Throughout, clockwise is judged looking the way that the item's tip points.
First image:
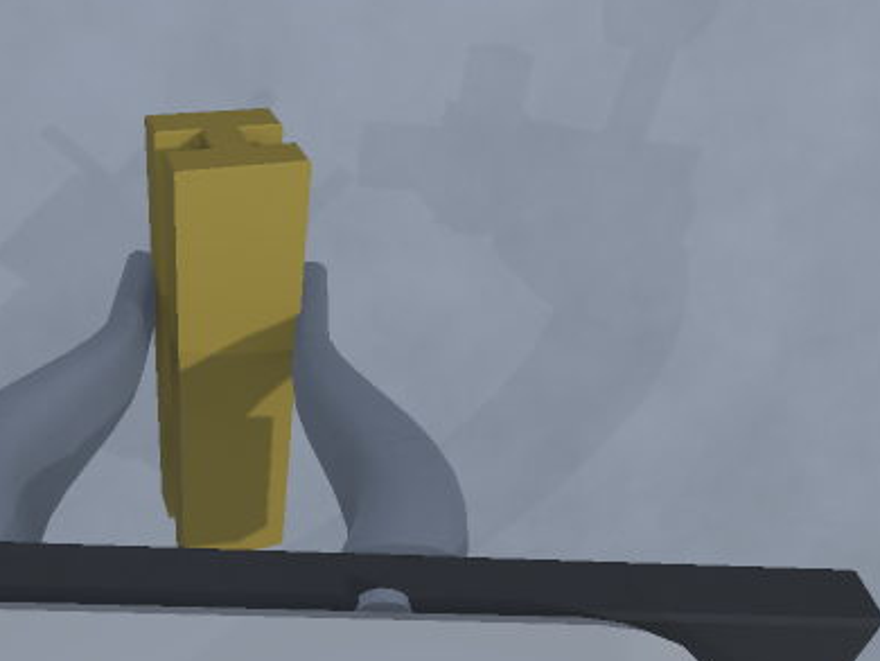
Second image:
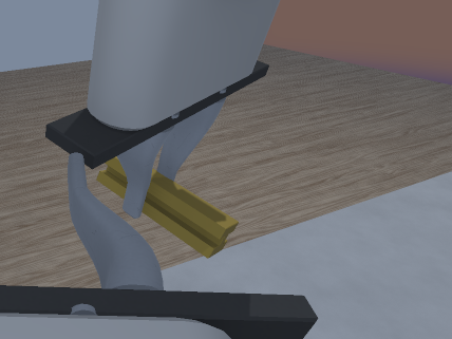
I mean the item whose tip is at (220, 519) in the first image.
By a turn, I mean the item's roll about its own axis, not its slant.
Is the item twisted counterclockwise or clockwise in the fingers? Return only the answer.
counterclockwise

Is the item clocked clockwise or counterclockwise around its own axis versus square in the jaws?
counterclockwise
